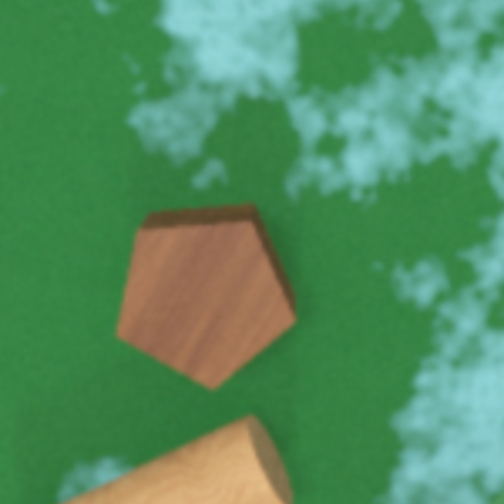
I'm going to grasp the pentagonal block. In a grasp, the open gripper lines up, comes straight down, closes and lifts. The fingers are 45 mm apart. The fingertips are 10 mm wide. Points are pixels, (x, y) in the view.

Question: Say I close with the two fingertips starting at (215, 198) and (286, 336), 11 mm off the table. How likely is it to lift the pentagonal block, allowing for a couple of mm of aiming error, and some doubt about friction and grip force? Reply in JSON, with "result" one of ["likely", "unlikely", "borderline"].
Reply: {"result": "likely"}
